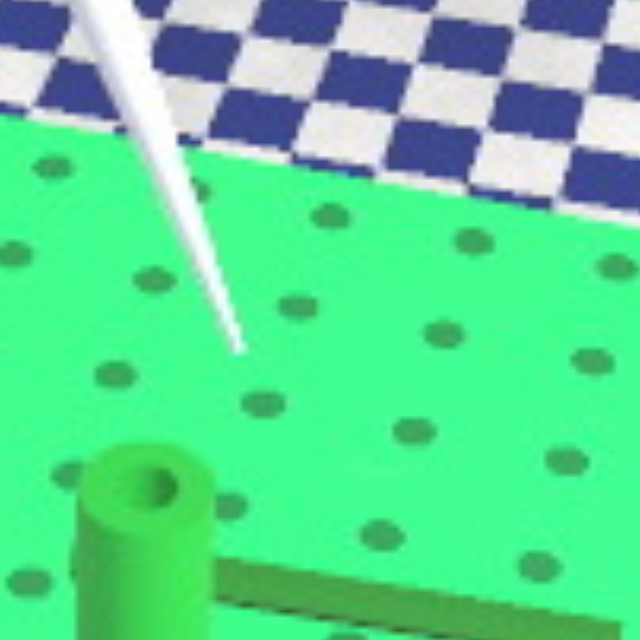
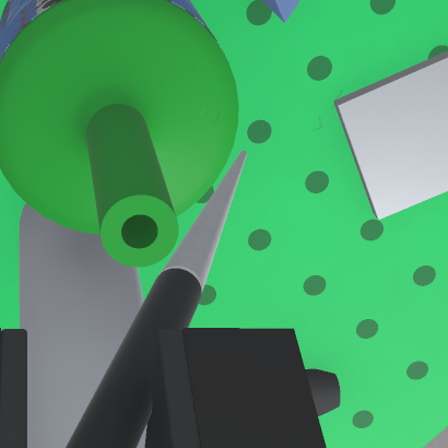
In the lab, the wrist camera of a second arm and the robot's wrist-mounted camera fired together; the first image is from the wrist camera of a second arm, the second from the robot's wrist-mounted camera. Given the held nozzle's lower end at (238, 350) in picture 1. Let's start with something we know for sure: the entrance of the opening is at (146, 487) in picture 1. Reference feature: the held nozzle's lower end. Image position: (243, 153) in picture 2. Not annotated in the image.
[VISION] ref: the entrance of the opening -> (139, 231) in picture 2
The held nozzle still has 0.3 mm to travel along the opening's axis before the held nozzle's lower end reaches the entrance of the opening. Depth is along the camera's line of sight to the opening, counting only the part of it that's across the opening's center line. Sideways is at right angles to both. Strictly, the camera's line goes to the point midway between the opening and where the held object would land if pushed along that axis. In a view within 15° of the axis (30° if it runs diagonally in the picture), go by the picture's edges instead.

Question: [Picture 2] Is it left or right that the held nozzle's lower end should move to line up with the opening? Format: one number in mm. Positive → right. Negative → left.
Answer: -20.0
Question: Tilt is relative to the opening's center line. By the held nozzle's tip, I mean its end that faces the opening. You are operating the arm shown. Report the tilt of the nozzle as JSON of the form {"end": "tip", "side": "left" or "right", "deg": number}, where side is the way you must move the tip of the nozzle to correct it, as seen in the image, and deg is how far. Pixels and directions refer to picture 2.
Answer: {"end": "tip", "side": "left", "deg": 17}
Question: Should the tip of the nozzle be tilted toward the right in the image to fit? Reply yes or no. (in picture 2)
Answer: no
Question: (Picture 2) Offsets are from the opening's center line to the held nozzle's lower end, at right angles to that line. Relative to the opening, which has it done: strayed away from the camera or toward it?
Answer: toward
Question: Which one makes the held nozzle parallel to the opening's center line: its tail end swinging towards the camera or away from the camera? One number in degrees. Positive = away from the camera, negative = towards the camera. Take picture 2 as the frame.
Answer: 7
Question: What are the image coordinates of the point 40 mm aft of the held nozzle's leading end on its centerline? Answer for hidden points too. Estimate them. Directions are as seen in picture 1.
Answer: (123, 59)
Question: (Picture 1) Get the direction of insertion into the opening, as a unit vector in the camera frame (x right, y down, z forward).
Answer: [-0.01, 0.67, 0.74]
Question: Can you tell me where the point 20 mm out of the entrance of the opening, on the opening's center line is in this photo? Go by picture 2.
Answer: (151, 284)
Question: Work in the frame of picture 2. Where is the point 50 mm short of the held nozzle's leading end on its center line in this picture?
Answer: (181, 282)
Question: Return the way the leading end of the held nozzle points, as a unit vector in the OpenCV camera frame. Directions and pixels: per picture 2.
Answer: [0.28, -0.42, 0.86]
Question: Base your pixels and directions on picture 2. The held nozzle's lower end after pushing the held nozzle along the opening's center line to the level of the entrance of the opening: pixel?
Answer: (243, 153)
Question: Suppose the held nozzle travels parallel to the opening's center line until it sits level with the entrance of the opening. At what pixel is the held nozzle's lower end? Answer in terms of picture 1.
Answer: (238, 352)
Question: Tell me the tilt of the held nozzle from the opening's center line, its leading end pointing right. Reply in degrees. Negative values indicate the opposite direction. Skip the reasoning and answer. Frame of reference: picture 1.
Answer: 17
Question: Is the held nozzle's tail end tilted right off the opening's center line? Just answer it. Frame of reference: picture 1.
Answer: No
